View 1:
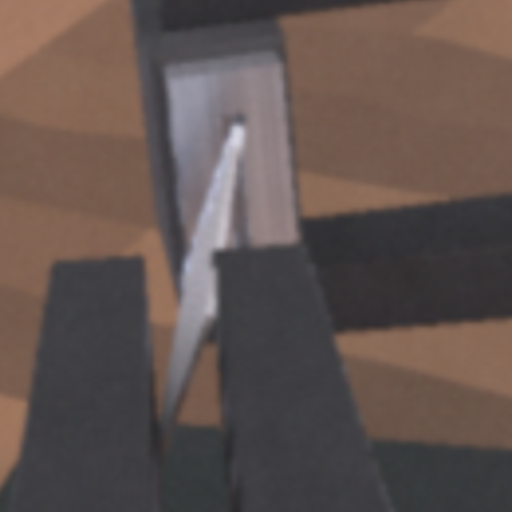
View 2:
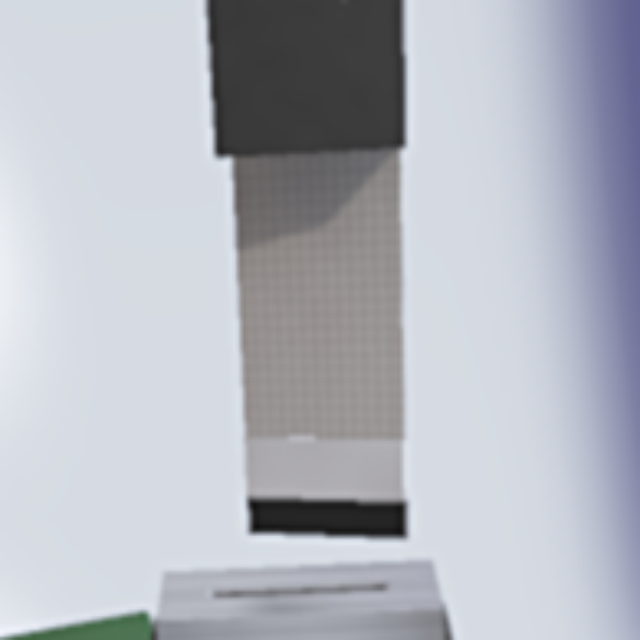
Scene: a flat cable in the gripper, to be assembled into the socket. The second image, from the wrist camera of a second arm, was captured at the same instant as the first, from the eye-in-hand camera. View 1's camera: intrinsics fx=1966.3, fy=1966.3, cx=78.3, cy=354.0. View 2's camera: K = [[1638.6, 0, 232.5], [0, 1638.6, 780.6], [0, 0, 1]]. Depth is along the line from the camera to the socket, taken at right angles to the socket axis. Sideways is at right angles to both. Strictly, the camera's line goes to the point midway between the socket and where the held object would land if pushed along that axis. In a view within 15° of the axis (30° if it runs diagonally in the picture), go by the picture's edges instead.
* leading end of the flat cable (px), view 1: (216, 184)
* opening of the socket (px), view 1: (237, 192)
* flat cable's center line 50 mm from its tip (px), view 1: (181, 393)
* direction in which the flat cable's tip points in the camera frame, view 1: [0.12, -0.45, 0.89]
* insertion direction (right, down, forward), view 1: [-0.06, -0.43, 0.90]
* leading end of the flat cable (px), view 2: (327, 536)
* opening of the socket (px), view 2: (298, 589)
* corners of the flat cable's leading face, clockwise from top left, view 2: (248, 534), (252, 532), (409, 538), (405, 540)
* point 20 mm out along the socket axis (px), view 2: (290, 400)
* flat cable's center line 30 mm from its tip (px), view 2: (317, 230)
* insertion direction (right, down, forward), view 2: [0.06, 0.86, 0.50]
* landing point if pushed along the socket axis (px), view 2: (328, 577)
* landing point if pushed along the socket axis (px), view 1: (211, 170)
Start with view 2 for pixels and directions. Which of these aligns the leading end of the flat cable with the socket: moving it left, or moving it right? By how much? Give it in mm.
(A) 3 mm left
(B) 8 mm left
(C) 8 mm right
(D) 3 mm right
A
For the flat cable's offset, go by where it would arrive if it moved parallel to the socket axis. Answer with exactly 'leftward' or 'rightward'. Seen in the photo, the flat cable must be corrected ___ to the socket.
leftward
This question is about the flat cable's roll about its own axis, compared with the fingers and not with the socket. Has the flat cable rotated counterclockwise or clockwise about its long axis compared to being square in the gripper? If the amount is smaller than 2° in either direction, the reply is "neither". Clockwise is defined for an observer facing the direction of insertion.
clockwise
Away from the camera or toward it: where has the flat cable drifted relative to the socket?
Away from it
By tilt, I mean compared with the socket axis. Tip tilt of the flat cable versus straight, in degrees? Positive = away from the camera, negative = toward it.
-11°
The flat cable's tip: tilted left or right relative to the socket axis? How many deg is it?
0°
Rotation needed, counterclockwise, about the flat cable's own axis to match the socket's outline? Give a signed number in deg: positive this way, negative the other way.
23
